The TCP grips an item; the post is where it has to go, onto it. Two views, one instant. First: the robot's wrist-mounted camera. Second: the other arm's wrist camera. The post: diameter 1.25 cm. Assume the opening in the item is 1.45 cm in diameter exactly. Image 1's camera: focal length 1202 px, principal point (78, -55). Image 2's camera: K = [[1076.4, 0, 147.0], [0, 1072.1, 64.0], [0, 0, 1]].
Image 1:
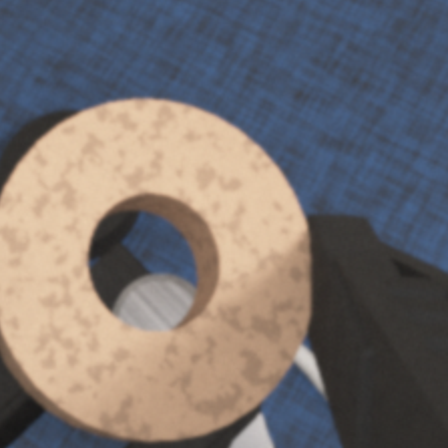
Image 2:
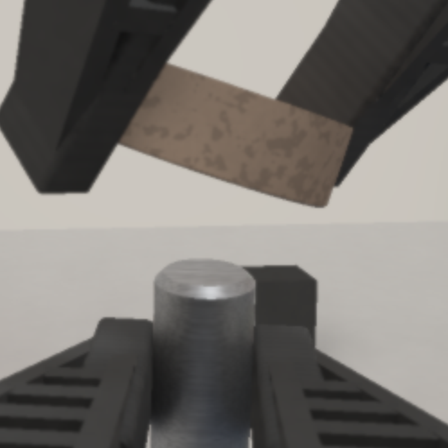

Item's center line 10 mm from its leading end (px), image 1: (154, 261)
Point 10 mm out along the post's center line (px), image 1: (149, 305)
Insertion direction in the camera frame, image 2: [-0.02, 0.99, 0.14]
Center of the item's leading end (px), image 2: (186, 159)
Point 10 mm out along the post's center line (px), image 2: (207, 193)
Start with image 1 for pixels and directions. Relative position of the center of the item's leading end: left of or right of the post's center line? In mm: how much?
Left, 1.0 mm
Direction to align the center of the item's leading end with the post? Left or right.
Right
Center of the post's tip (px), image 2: (205, 272)
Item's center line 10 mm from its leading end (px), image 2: (212, 82)
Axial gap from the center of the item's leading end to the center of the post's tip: 13.9 mm
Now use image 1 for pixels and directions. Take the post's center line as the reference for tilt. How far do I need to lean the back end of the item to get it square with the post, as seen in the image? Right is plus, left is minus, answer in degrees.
-19°
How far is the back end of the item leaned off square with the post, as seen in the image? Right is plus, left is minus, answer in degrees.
19°
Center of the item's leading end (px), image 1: (135, 273)
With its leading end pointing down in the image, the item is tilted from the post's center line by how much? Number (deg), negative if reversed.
-6
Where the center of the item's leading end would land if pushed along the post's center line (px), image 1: (150, 299)
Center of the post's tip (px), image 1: (159, 322)
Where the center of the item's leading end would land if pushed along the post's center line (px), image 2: (182, 268)
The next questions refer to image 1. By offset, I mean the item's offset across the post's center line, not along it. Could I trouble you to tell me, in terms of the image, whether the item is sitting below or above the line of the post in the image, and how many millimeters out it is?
Above, 2.8 mm
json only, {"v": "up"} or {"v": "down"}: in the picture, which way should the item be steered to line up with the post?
{"v": "down"}
